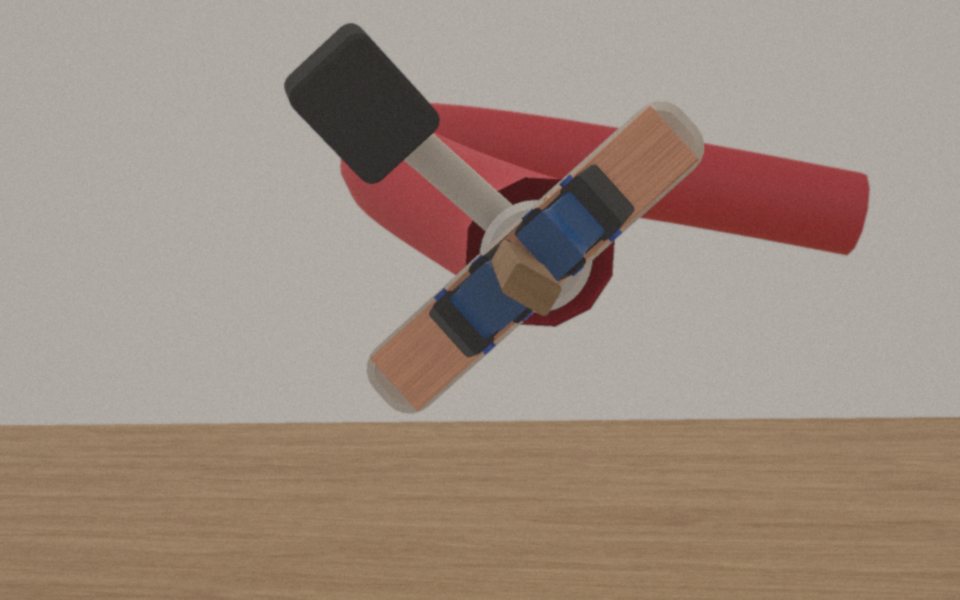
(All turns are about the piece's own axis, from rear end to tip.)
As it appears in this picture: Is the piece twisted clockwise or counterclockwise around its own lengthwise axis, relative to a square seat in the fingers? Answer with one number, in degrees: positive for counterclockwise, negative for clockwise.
18
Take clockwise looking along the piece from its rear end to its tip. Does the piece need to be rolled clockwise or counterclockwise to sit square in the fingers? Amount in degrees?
Counterclockwise, 18 degrees
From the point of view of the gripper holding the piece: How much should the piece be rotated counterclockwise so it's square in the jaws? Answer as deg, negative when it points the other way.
18
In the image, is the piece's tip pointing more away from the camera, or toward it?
Toward
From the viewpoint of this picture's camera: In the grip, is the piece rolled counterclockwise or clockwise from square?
Counterclockwise
